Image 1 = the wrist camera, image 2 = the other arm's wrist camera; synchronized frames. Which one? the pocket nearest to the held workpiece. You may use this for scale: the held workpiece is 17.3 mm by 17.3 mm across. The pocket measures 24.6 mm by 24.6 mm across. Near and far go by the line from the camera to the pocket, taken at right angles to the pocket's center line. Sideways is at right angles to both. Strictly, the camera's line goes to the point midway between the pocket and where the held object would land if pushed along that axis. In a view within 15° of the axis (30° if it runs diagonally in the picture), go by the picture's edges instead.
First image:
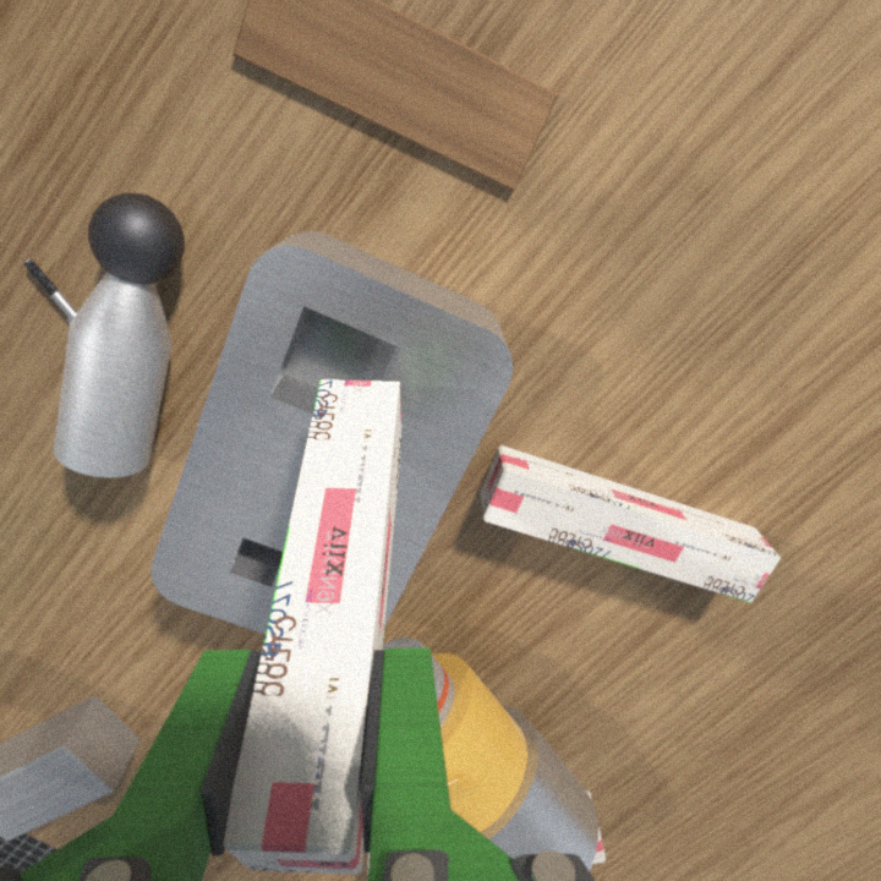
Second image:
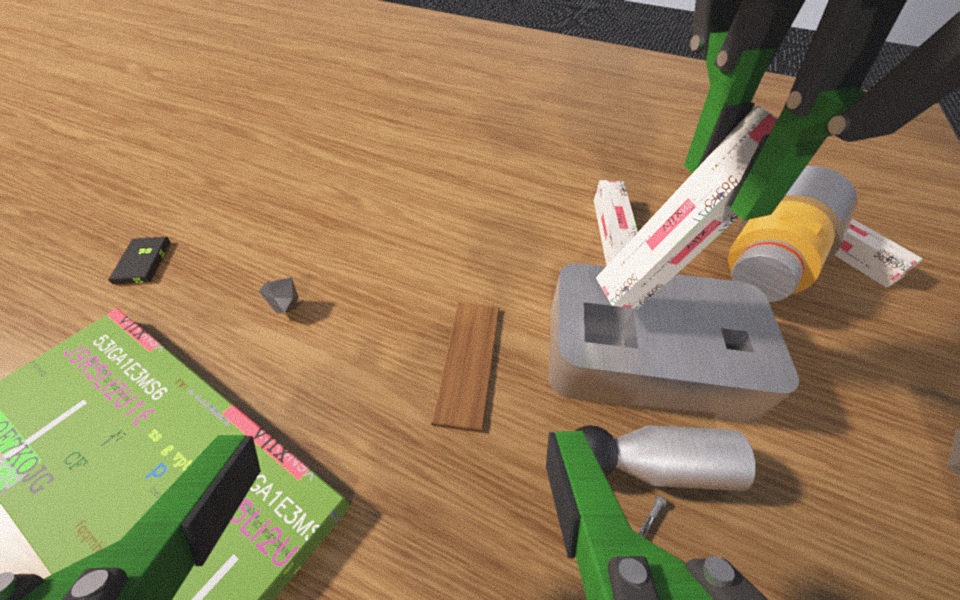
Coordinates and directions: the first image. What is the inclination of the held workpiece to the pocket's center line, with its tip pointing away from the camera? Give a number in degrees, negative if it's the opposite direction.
-25.0

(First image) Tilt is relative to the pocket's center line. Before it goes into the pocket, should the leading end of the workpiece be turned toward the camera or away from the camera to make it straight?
away

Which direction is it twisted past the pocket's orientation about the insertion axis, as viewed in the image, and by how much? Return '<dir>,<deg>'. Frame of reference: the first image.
counterclockwise,23.5

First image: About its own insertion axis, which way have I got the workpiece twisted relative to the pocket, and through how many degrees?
Counterclockwise, through 23.5 degrees.

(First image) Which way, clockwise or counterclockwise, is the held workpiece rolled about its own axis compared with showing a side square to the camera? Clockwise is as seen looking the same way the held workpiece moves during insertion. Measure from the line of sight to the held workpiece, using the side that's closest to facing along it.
Counterclockwise

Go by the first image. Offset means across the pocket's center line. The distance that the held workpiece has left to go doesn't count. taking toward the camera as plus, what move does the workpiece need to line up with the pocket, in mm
+1.0 mm

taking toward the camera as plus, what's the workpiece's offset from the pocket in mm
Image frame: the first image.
-1.0 mm

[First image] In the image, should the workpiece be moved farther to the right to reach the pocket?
No

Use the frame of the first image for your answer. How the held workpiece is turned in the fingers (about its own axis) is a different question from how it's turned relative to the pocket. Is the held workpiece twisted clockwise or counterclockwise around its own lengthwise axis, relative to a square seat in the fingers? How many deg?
1.0° counterclockwise

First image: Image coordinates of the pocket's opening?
[334, 372]

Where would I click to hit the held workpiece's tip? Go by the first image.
[363, 405]

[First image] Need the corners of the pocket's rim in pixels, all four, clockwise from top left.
[303, 306], [401, 347], [363, 434], [269, 397]

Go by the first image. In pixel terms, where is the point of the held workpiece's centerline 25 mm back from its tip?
[350, 494]

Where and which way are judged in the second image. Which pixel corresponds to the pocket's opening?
[609, 324]

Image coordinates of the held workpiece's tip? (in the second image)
[616, 294]

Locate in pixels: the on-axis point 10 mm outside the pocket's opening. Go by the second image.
[615, 311]

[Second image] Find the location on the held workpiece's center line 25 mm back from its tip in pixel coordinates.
[653, 257]

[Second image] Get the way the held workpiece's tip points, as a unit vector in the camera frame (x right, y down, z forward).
[-0.45, 0.64, 0.63]

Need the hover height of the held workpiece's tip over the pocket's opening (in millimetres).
12.3

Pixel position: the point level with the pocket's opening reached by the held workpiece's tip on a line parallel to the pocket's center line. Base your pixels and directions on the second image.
[609, 310]

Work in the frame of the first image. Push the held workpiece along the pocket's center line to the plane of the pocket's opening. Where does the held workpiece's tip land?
[367, 388]
